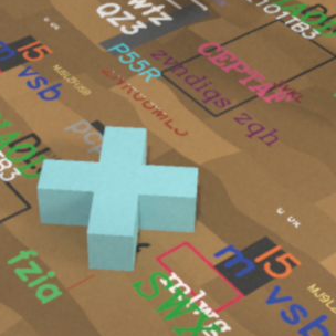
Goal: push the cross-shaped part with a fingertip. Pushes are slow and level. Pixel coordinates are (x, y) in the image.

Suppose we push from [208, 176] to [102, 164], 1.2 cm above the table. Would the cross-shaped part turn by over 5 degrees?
Yes

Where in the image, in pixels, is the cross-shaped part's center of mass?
[118, 195]

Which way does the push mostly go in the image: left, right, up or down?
left
